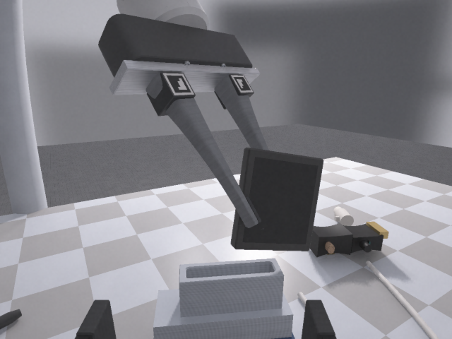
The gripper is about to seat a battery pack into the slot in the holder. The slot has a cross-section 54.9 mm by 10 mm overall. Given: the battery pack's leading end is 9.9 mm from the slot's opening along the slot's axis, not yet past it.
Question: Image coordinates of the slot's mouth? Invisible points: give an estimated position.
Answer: (230, 269)

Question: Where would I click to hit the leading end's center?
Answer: (270, 248)

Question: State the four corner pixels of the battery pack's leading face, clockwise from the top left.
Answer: (231, 245), (302, 247), (307, 251), (235, 249)

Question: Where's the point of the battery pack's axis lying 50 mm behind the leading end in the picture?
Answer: (282, 171)

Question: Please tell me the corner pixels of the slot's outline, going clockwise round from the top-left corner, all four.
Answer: (186, 267), (271, 261), (275, 271), (186, 277)

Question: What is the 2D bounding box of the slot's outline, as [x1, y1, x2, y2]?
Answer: [186, 261, 275, 277]

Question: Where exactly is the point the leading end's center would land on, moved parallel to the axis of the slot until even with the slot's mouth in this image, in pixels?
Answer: (270, 262)

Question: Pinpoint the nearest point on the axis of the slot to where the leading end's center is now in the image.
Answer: (230, 255)

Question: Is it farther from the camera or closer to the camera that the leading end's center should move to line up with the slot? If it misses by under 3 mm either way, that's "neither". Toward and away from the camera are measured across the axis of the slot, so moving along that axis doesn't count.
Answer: closer

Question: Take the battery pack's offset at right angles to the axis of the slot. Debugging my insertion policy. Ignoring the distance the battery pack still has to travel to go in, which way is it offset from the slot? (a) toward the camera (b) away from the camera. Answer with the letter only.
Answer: b

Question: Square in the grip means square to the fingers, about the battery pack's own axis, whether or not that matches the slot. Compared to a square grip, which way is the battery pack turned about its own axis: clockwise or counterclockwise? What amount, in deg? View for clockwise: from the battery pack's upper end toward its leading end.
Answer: clockwise, 31°

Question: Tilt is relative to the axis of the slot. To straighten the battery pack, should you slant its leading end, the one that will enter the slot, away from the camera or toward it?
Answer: away

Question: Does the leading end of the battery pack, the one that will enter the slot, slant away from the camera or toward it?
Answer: toward

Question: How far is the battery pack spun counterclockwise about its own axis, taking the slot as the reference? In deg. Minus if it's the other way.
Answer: +11

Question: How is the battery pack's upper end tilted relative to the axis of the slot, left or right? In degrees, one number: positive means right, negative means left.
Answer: +7

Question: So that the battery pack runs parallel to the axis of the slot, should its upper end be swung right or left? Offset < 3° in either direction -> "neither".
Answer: left

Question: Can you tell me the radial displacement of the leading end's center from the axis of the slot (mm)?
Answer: 27.2 mm
